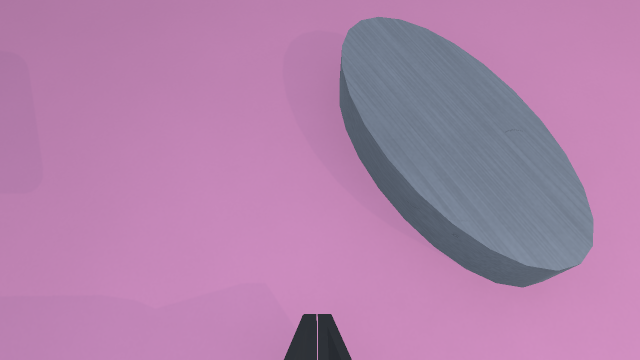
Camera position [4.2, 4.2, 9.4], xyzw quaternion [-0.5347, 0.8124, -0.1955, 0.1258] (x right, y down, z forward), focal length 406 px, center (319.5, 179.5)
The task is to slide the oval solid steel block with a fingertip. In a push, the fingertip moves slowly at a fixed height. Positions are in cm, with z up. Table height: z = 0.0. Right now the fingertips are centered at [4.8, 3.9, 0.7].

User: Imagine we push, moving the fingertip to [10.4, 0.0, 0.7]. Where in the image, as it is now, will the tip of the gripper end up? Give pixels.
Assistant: [369, 85]

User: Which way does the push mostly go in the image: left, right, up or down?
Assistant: up

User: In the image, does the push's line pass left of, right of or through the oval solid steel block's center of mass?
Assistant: Left of it

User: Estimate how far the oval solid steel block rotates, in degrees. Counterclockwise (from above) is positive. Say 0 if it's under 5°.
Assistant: -23

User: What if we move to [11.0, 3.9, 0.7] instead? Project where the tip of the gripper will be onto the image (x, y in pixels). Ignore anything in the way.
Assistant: [225, 116]

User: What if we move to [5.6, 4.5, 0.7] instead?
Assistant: [275, 321]
